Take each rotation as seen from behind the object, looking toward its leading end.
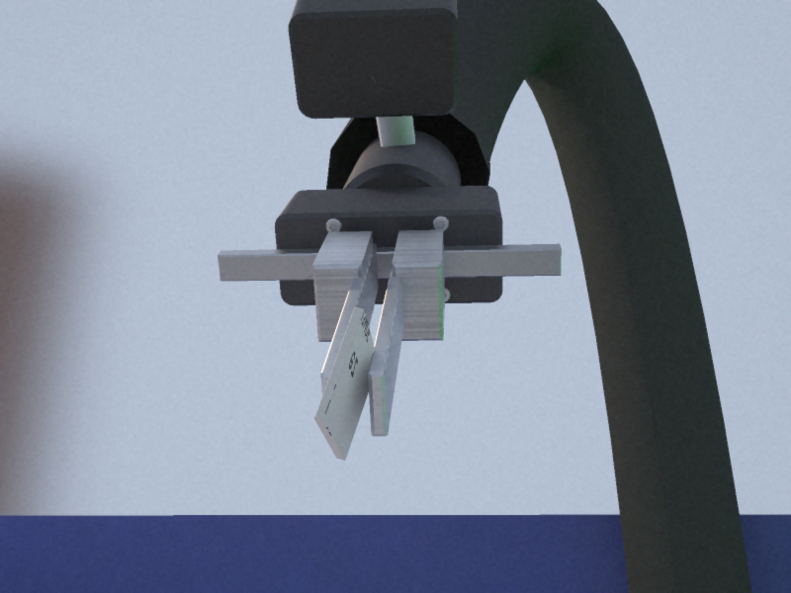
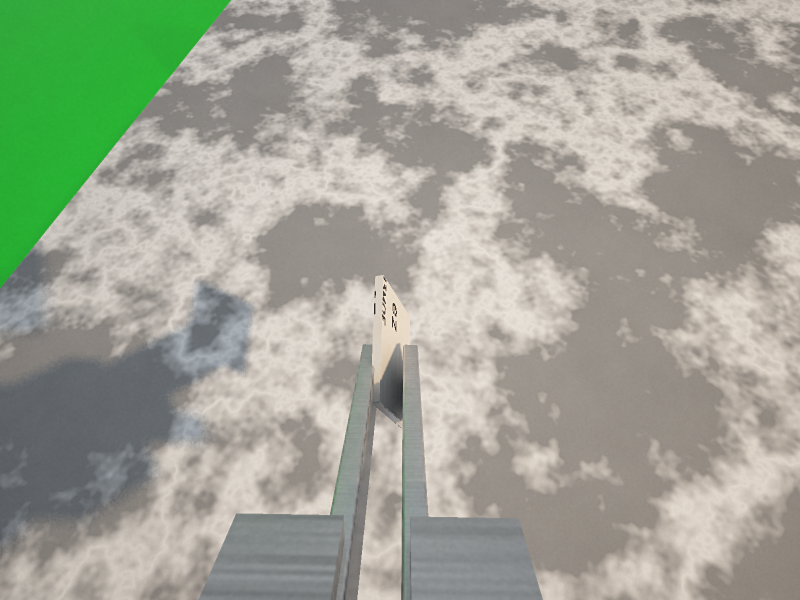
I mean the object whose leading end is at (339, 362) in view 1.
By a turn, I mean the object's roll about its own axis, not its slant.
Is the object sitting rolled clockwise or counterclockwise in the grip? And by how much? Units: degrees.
16.8° counterclockwise
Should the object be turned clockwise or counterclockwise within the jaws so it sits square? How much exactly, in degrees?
16.8° clockwise
